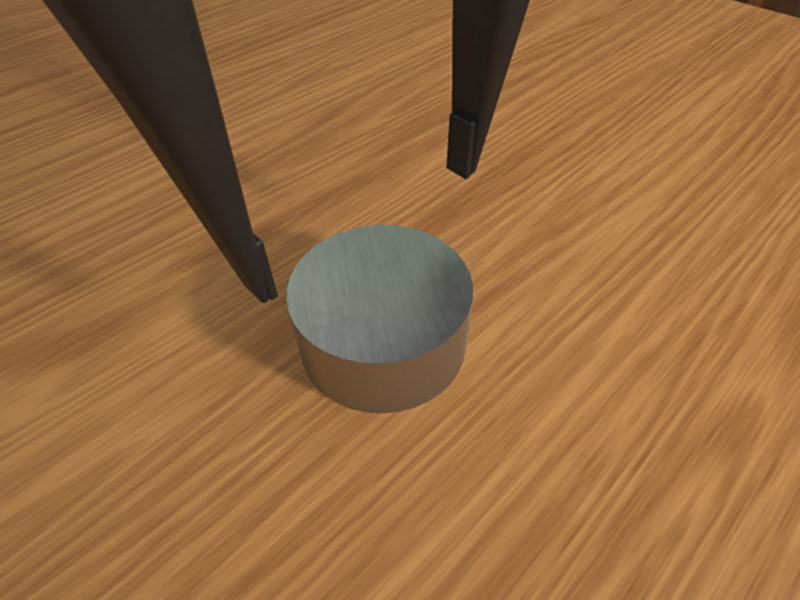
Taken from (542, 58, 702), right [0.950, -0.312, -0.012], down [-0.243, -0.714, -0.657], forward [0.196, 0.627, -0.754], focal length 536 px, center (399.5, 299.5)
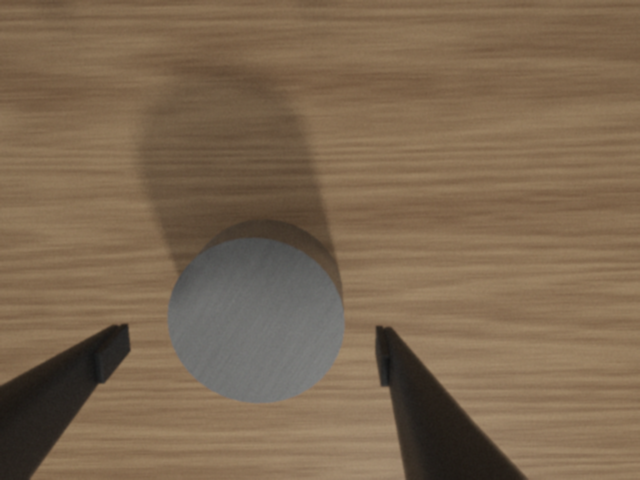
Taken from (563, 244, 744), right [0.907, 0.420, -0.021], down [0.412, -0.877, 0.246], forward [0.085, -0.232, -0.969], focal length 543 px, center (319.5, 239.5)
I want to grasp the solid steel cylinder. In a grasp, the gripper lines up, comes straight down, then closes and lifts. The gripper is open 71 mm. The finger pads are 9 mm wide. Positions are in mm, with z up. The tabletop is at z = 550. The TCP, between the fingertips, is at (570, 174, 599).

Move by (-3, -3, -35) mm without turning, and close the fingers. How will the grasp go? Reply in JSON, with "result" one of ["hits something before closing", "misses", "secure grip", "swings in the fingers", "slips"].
{"result": "secure grip"}

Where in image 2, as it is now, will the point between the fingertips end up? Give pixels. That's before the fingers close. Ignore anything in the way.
(255, 299)

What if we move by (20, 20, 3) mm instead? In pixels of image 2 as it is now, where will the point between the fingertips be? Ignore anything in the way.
(346, 310)

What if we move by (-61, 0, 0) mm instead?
(52, 251)
